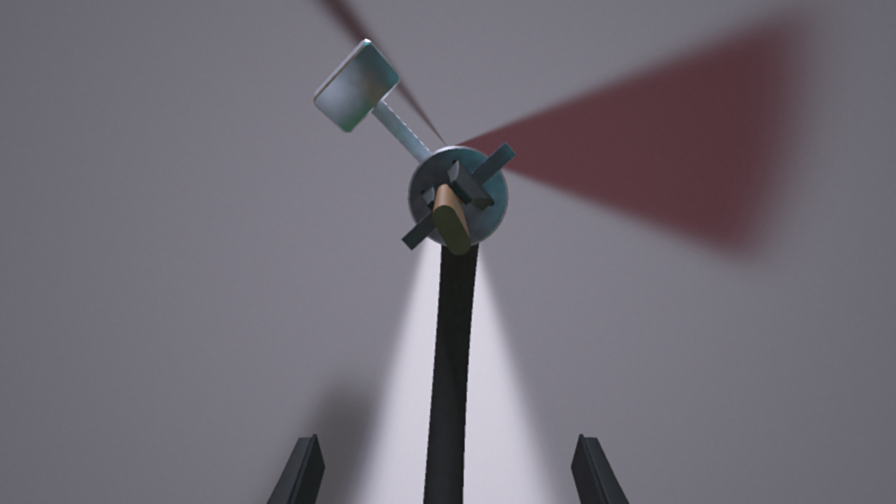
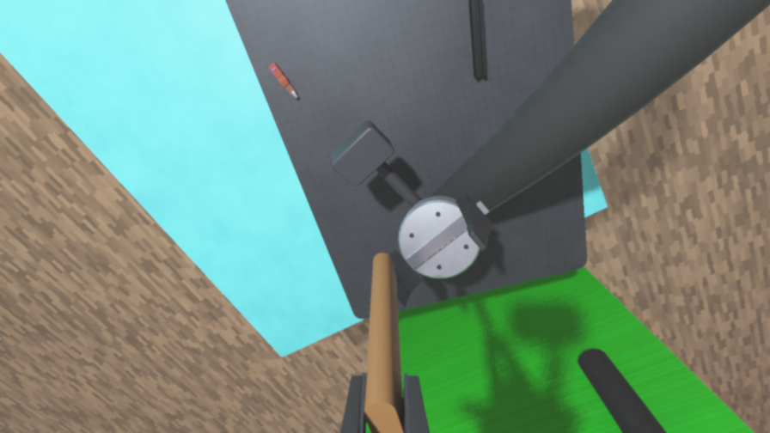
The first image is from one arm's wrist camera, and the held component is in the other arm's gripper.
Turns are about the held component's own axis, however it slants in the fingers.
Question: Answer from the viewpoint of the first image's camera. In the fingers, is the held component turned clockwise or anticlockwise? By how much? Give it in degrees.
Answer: 14° clockwise

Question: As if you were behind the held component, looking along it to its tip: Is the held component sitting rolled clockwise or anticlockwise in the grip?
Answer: Anticlockwise

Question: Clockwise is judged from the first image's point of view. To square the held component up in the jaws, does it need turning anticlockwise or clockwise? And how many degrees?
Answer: 14° anticlockwise
